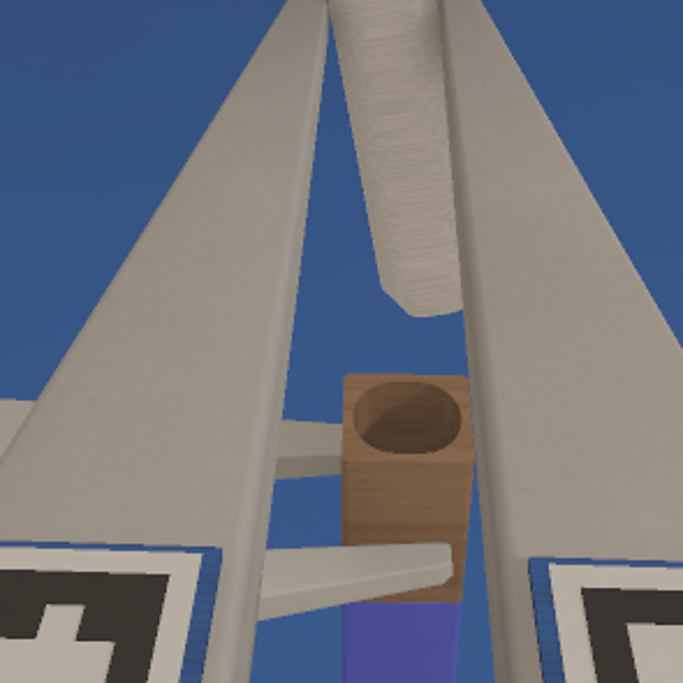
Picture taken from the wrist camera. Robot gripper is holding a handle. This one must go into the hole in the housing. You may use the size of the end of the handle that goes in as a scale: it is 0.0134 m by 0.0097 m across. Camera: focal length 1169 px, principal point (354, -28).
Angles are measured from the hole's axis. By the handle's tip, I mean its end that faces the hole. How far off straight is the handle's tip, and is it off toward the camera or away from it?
24°, toward the camera

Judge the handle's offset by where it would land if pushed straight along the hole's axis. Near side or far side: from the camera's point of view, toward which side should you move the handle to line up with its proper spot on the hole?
Far side

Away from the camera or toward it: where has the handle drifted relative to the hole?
Toward it

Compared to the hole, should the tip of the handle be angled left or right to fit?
Left.

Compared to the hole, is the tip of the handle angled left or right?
Right.
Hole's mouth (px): (407, 416)
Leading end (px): (437, 306)
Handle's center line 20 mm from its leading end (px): (410, 156)
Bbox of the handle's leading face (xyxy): [407, 295, 468, 316]
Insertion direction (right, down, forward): [0.00, 0.86, 0.51]
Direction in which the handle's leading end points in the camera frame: [0.18, 0.98, 0.10]
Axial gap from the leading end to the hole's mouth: 39.3 mm
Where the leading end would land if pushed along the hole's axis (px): (426, 499)
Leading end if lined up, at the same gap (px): (414, 228)
